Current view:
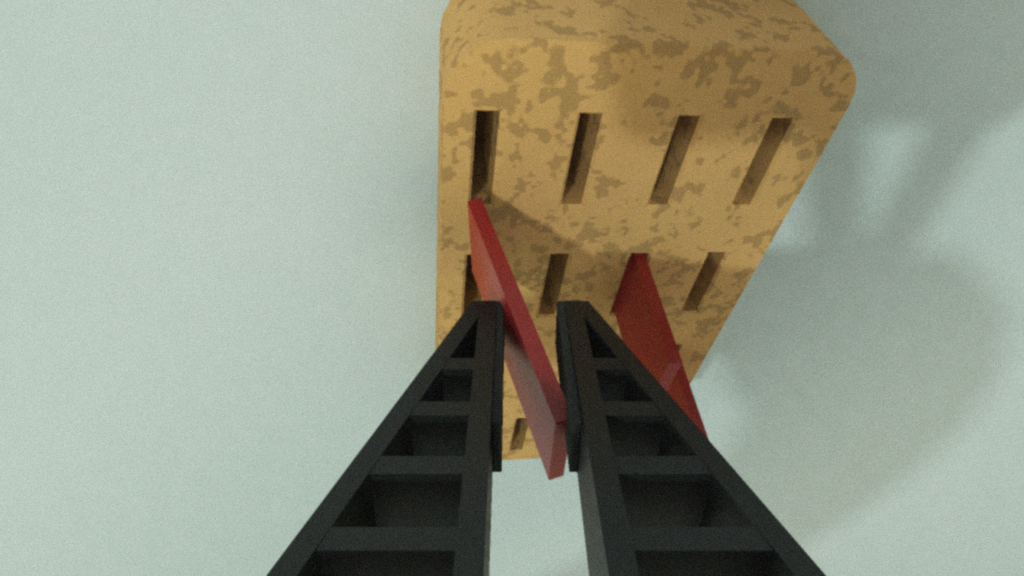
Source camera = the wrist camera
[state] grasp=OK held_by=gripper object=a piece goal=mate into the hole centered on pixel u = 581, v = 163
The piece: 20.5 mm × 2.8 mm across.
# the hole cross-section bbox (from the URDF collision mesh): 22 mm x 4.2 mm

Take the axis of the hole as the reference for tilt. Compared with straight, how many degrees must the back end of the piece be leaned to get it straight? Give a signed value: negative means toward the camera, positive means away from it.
-3°
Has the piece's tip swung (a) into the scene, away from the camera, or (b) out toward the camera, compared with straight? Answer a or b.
b
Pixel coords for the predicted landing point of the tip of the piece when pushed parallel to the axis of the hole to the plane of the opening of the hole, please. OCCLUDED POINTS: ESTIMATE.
x=474, y=221
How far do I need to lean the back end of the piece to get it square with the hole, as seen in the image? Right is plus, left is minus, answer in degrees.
-11°
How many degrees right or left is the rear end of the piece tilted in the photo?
11° right.
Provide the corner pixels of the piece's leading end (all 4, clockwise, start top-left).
x=467, y=200, x=480, y=197, x=484, y=267, x=471, y=270
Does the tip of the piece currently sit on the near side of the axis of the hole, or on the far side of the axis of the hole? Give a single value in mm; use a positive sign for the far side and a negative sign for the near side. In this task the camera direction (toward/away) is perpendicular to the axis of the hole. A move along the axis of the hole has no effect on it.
9
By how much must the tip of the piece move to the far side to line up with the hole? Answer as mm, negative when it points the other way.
-9
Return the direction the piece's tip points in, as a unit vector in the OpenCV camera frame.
[-0.30, -0.74, 0.60]
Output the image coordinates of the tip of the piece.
x=476, y=236
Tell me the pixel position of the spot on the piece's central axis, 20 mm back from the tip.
x=505, y=310
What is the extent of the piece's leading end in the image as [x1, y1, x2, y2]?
[467, 197, 484, 270]
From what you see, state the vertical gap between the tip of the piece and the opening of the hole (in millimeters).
4
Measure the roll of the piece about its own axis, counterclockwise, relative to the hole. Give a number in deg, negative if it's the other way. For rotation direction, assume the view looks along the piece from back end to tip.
6
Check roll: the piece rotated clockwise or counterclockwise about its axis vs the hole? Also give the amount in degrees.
6 degrees counterclockwise
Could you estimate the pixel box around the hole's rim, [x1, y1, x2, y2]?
[561, 115, 603, 206]
